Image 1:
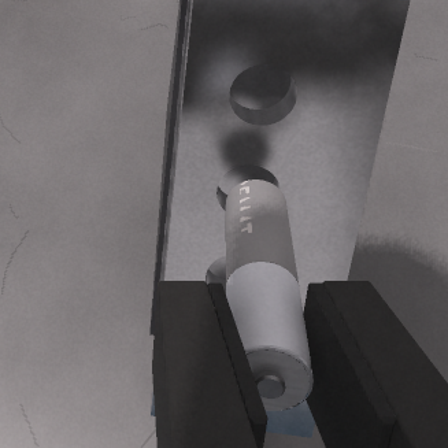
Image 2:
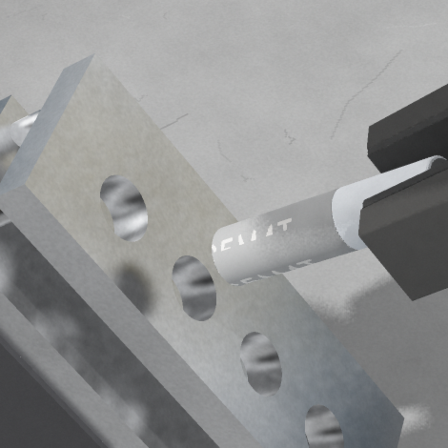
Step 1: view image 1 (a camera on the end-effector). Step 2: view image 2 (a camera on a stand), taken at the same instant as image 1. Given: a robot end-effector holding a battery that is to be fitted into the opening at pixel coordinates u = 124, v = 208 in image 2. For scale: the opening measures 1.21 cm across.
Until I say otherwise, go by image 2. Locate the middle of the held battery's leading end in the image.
(230, 256)
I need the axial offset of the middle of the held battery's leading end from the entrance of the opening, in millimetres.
10.9 mm
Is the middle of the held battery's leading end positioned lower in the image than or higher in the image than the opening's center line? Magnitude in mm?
lower, 14.4 mm
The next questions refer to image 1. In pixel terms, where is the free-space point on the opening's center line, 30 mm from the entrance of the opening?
(284, 170)
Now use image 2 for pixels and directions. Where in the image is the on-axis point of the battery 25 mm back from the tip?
(347, 219)
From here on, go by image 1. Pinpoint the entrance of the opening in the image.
(262, 95)
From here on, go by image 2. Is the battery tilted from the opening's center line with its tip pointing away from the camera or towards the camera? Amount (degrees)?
away, 3°
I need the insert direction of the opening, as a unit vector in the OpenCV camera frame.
[-0.72, 0.31, 0.62]
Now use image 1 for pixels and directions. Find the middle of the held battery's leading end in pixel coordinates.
(255, 204)
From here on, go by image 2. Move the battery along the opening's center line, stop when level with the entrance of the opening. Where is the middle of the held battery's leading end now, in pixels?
(182, 274)
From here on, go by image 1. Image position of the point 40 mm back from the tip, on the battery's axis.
(267, 358)
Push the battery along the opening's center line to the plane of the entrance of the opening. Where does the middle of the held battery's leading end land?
(250, 176)
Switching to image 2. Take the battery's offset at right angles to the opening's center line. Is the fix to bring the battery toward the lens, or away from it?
Toward the lens, 8.6 mm.
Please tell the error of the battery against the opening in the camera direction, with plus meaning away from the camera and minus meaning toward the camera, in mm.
+8.6 mm
